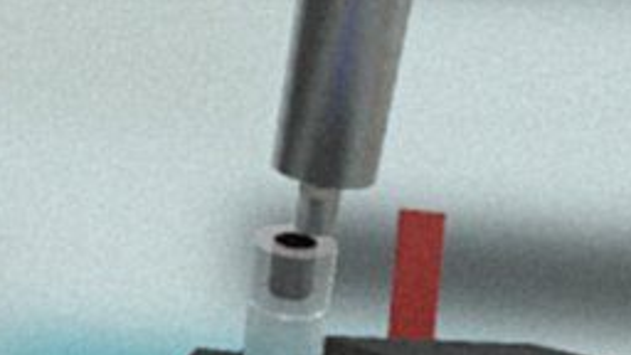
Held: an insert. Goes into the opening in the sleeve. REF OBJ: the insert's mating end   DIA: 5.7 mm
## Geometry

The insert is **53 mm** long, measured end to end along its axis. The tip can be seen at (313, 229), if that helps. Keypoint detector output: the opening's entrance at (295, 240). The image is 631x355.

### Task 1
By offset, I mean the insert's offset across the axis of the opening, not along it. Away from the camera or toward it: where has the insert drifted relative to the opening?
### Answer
Toward it
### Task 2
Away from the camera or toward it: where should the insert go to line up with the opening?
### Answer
Away from it
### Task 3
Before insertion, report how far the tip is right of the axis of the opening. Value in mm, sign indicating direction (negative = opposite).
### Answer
2
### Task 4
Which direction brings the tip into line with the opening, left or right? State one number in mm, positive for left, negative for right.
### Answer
2
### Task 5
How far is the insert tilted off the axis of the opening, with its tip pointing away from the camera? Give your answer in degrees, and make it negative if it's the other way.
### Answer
-3
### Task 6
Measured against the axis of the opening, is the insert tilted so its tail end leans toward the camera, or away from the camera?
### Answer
away
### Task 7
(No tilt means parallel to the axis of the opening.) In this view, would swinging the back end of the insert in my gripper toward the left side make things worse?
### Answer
No
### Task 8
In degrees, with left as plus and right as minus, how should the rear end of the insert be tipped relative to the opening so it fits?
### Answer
+3°
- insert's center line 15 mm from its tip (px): (332, 119)
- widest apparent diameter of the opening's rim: 44 px
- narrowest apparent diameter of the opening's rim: 17 px
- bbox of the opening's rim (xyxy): [273, 231, 317, 250]
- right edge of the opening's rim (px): (317, 243)
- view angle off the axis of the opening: 67°
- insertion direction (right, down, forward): [-0.12, 0.88, 0.45]
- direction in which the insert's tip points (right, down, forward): [-0.17, 0.90, 0.40]
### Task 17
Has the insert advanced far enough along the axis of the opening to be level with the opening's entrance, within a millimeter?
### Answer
no
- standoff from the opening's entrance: 6 mm
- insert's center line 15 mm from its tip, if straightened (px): (326, 120)
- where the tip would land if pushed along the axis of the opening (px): (308, 270)
